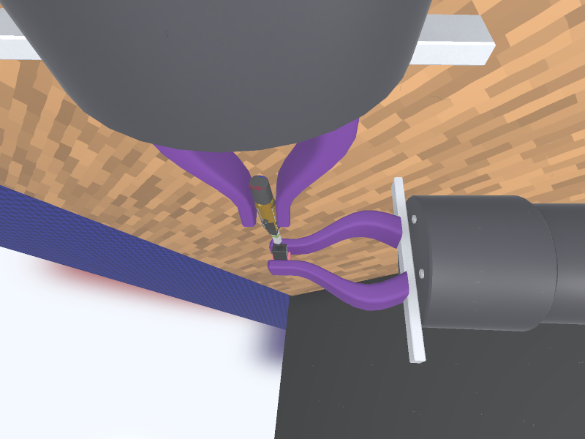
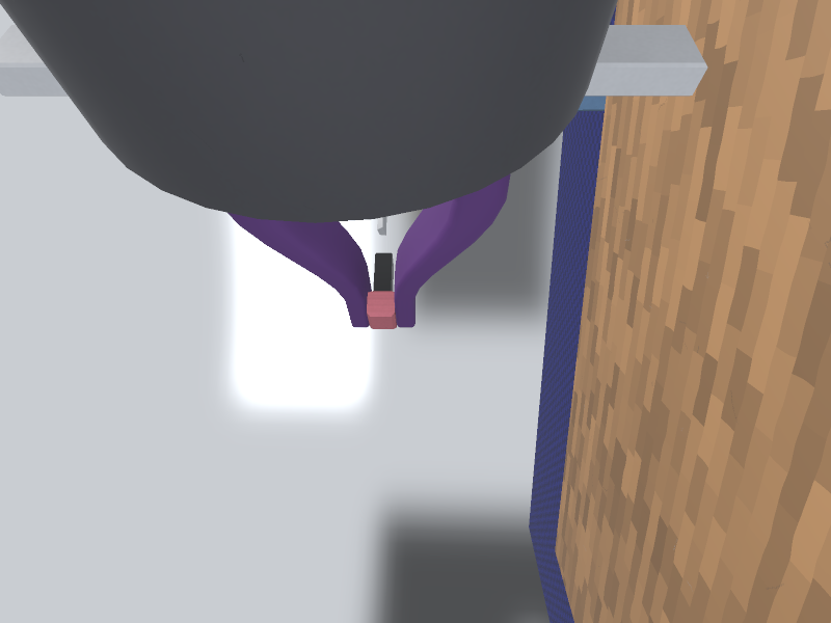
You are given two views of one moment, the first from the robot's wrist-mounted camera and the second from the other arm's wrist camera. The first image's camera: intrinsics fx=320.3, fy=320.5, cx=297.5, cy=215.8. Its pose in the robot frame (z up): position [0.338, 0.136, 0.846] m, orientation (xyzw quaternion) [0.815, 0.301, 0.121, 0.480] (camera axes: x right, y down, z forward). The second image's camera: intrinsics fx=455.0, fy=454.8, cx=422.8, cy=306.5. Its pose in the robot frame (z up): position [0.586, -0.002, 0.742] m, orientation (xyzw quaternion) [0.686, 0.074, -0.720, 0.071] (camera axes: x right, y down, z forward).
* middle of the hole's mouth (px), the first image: (279, 247)
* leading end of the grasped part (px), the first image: (277, 242)
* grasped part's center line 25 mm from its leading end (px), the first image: (271, 222)
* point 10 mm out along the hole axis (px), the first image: (278, 240)
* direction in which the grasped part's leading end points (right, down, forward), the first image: [0.07, 0.47, 0.88]
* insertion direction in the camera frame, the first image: [0.02, 0.49, 0.87]
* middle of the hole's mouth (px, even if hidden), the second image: (384, 259)
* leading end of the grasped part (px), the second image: (381, 231)
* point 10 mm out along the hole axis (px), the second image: (385, 235)
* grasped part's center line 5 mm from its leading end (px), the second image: (381, 220)
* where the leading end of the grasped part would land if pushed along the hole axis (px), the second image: (379, 259)
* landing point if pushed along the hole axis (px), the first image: (278, 250)

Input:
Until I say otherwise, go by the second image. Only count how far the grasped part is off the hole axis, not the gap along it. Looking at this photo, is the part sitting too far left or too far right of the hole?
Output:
It's sitting too far left.

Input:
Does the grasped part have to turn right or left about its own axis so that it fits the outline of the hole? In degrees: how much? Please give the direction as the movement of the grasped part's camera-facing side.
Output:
Unclear from this view: probably between 7° right and 37° right. I'd look again from closer, or from another side.

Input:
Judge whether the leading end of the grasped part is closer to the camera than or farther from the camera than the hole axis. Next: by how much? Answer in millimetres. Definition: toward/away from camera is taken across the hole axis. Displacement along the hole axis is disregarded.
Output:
0.3 mm farther

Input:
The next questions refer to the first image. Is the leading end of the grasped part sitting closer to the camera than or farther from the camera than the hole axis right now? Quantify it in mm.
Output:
1.6 mm closer
